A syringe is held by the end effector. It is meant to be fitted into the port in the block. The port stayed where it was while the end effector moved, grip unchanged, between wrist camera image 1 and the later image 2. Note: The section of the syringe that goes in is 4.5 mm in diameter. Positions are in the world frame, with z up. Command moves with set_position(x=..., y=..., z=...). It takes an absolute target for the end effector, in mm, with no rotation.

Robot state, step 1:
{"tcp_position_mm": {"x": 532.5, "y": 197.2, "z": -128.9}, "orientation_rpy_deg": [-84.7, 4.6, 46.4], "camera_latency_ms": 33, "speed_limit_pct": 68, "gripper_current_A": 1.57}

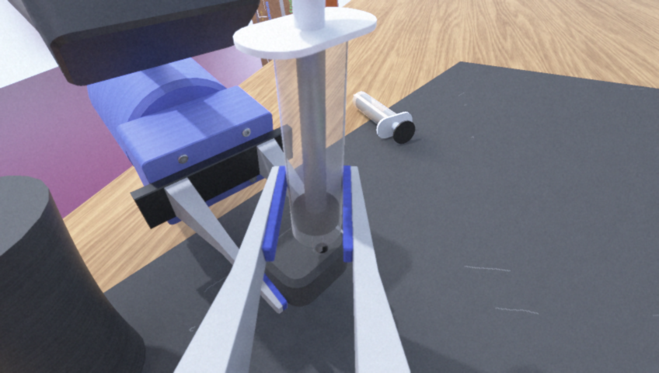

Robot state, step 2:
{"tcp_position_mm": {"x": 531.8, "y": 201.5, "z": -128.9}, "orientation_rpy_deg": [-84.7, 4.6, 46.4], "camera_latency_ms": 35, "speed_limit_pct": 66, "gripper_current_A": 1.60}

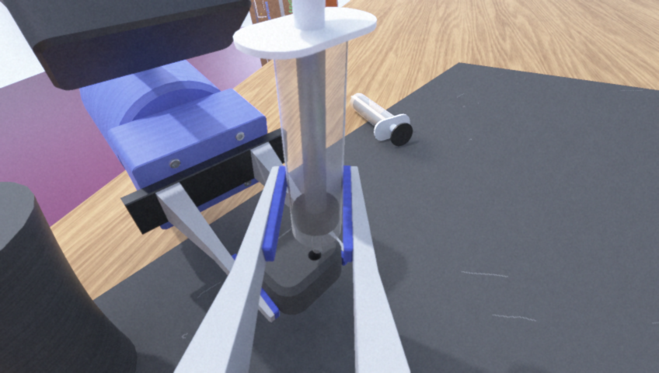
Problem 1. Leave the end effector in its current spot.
set_position(x=531.8, y=201.5, z=-128.9)
